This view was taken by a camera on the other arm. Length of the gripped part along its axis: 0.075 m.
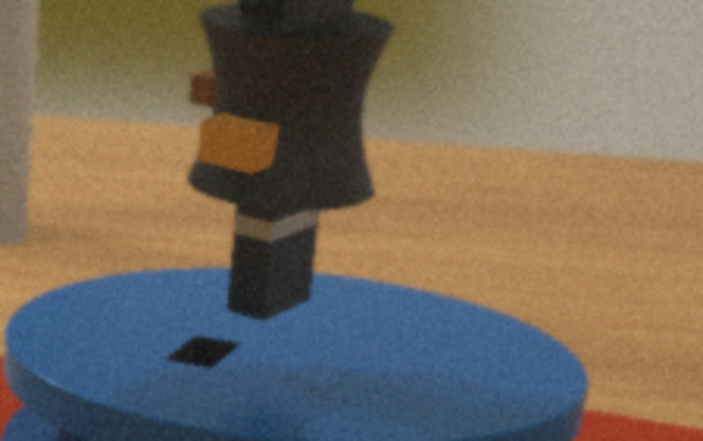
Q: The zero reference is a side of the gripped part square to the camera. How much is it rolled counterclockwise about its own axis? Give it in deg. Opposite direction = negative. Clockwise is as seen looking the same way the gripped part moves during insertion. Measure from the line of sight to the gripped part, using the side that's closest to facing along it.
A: -30
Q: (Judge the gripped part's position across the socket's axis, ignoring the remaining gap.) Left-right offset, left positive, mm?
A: -10 mm
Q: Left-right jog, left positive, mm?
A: 10 mm
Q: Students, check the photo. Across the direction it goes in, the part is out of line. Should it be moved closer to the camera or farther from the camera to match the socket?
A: Farther
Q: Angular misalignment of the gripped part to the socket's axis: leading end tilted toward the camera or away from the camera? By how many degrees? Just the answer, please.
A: 4° away
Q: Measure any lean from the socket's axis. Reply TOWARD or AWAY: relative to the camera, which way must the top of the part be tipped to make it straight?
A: AWAY
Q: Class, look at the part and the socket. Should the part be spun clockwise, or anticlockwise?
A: anticlockwise
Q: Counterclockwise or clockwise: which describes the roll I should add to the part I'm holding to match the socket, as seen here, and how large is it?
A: Counterclockwise, 15°.
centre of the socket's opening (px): [203, 351]
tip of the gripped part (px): [268, 305]
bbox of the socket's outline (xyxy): [163, 335, 241, 368]
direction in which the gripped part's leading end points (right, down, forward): [-0.05, 0.90, 0.44]
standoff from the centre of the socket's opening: 10 mm
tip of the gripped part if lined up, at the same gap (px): [208, 292]
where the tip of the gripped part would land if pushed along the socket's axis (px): [263, 365]
